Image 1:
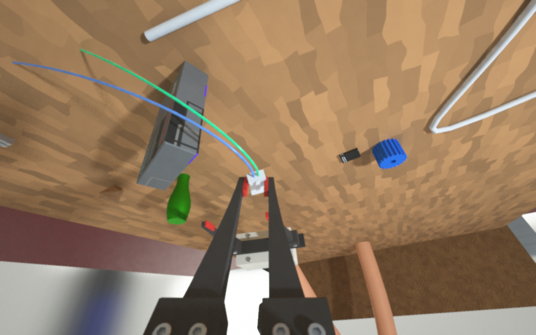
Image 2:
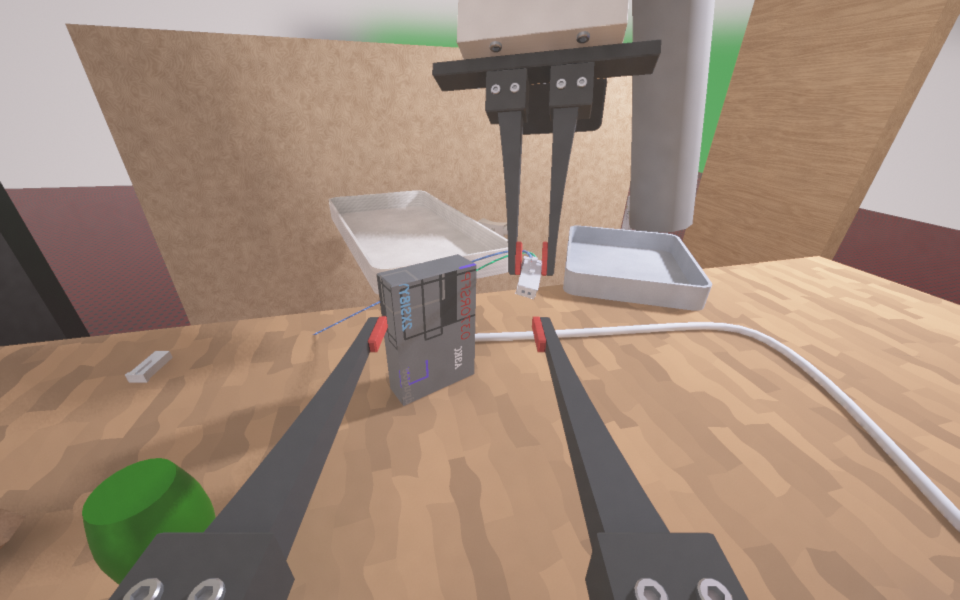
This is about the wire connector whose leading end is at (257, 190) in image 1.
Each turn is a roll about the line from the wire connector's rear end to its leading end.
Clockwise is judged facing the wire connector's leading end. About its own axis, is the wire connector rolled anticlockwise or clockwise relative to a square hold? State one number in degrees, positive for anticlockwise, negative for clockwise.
-17
